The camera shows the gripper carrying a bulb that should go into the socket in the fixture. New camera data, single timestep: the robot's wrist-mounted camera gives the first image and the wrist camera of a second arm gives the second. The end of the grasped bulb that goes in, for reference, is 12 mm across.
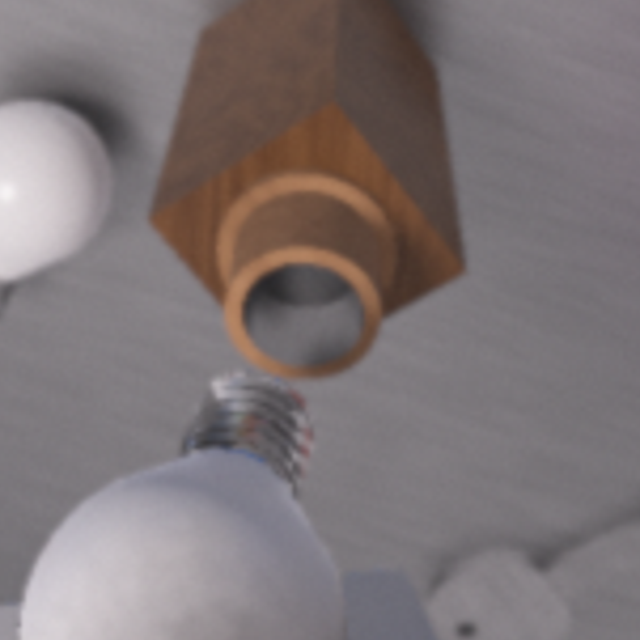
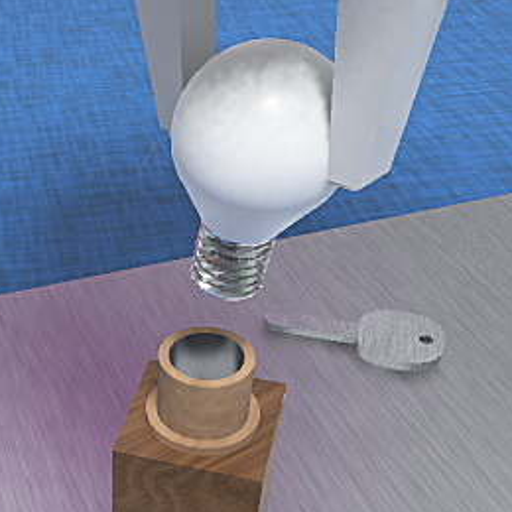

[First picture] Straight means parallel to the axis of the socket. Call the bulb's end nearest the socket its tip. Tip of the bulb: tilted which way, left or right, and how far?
8° to the right
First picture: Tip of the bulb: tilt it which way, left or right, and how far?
8° to the left
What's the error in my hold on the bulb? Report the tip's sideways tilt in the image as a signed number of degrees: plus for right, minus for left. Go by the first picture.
8°
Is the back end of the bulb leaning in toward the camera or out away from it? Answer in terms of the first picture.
away
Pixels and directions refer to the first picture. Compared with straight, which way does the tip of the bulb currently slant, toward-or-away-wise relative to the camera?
Toward the camera
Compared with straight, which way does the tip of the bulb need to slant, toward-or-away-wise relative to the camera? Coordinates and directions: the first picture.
Away from the camera
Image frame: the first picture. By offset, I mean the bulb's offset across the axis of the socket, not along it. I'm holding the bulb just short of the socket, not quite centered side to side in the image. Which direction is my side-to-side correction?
Rightward.
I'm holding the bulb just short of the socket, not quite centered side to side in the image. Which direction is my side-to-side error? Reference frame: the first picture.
Leftward.
